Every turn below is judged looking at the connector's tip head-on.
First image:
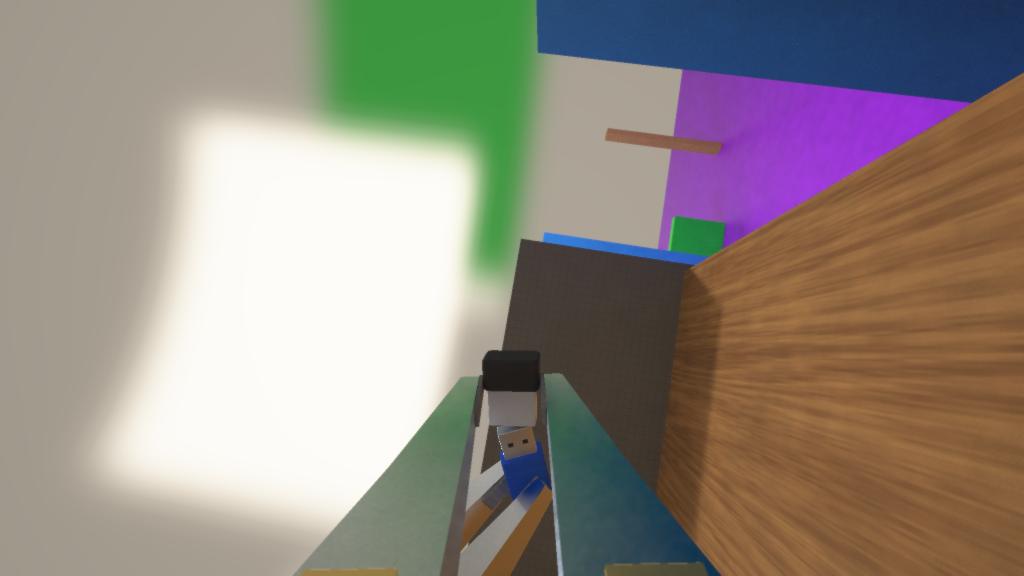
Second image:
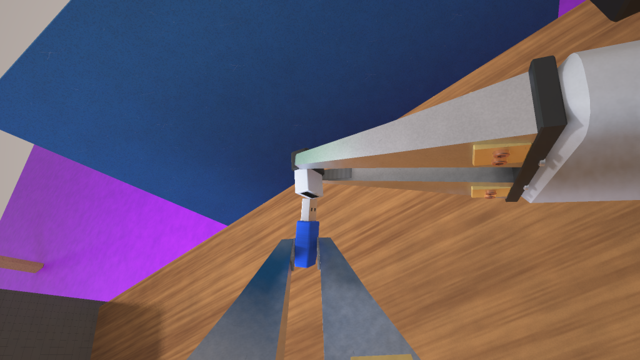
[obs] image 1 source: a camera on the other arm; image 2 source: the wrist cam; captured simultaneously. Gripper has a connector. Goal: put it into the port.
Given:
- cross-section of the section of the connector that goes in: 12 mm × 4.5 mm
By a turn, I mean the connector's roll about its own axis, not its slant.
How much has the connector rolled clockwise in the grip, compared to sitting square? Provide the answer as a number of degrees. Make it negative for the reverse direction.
19
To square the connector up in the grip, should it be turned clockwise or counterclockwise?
Counterclockwise
